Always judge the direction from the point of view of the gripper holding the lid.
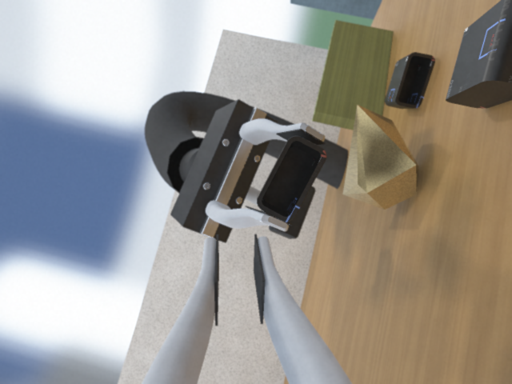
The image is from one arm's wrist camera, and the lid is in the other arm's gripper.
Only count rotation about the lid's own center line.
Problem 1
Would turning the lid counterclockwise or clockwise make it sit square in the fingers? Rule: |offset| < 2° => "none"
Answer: Clockwise

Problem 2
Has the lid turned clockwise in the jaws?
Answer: No
